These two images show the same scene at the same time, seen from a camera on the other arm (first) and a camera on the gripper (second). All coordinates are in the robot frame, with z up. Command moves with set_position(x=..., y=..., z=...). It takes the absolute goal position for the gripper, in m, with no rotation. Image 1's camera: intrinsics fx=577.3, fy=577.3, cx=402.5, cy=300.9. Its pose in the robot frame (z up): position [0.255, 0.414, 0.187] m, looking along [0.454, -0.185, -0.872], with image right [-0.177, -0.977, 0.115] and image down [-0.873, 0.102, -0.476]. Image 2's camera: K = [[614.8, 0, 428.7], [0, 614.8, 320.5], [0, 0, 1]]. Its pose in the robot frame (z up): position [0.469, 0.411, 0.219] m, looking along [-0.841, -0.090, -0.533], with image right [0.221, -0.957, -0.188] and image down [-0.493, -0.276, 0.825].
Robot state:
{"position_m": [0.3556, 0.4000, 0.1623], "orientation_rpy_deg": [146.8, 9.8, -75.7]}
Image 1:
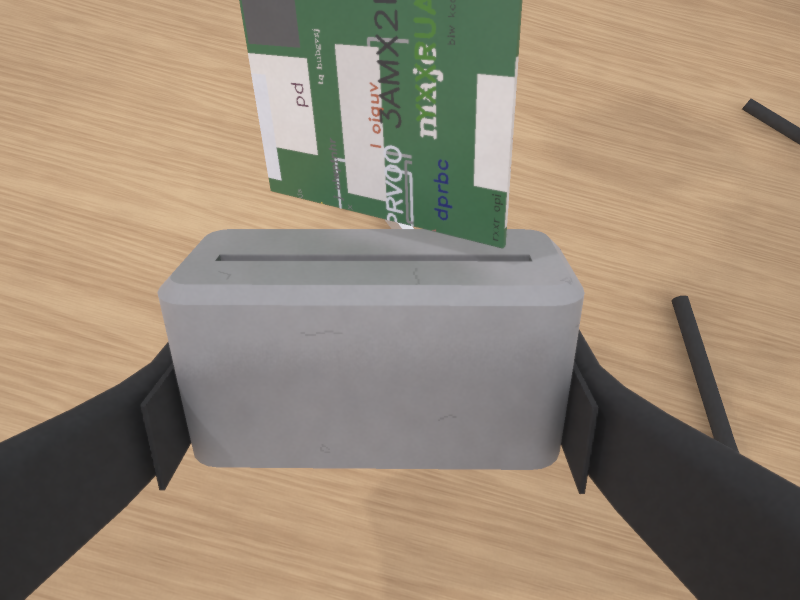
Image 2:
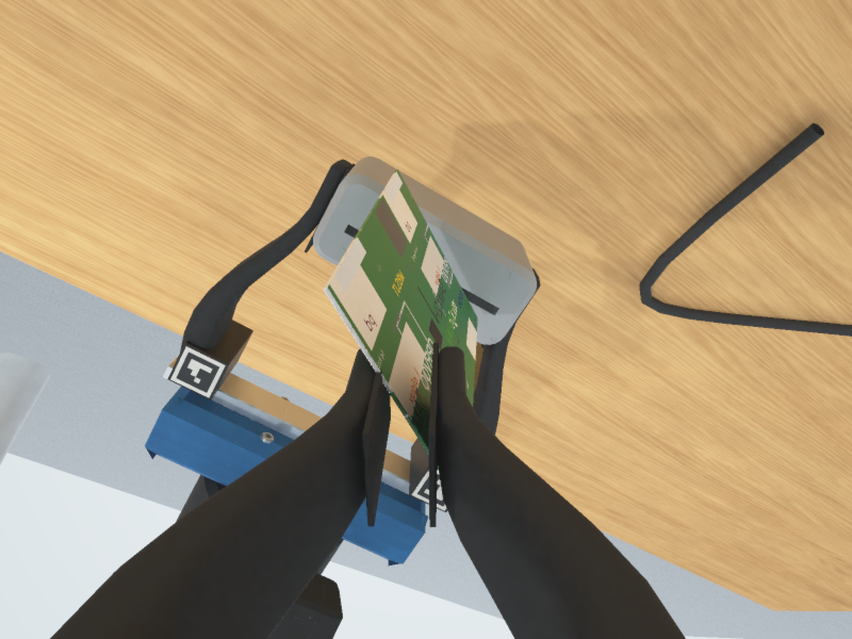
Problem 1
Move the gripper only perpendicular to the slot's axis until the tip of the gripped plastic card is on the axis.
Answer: set_position(x=0.3472, y=0.4021, z=0.1680)

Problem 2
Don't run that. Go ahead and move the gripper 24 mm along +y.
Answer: set_position(x=0.3556, y=0.4240, z=0.1623)
